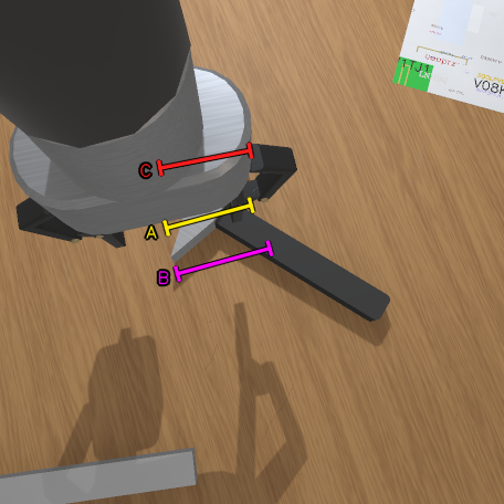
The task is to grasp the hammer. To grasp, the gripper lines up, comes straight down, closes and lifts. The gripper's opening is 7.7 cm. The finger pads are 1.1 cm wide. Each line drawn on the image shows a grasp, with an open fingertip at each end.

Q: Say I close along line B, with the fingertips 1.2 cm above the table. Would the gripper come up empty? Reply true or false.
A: true
